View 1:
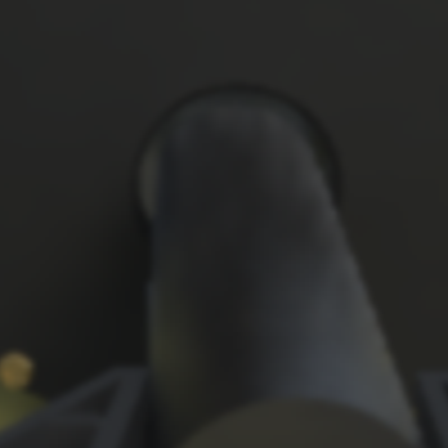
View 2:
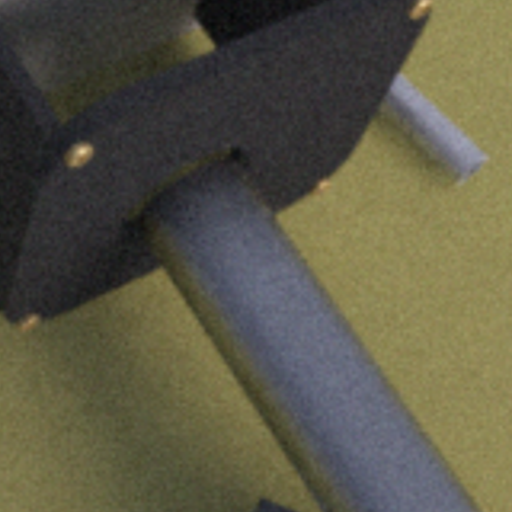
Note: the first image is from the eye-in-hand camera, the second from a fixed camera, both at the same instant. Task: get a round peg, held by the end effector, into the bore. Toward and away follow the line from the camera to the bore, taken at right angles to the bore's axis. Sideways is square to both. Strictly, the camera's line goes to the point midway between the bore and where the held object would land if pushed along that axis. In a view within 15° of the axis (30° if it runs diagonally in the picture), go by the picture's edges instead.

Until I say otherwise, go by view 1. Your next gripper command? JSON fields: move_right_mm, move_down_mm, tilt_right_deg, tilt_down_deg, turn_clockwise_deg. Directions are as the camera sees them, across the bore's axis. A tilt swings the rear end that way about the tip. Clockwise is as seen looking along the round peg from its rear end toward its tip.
{"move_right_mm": 0.0, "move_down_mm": 0.2, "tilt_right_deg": 0, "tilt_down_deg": 0, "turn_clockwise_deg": 0}

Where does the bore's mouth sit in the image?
(236, 188)

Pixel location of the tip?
(237, 186)

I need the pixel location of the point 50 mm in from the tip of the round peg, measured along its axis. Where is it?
(258, 318)

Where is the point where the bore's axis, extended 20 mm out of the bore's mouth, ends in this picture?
(243, 232)

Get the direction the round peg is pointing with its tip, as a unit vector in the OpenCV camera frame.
[-0.03, -0.19, 0.98]

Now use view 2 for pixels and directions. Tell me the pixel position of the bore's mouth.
(185, 195)

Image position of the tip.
(187, 195)

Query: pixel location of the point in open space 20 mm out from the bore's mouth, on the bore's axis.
(251, 293)

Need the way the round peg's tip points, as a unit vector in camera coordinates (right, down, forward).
[-0.46, -0.75, 0.47]

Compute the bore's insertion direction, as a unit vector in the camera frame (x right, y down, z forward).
[-0.46, -0.75, 0.47]

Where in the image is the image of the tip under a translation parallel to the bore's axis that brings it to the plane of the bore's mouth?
(186, 194)

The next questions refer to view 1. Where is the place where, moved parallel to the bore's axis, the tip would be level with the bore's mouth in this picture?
(237, 186)

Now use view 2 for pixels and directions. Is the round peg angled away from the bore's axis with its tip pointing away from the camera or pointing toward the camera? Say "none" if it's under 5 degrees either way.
none
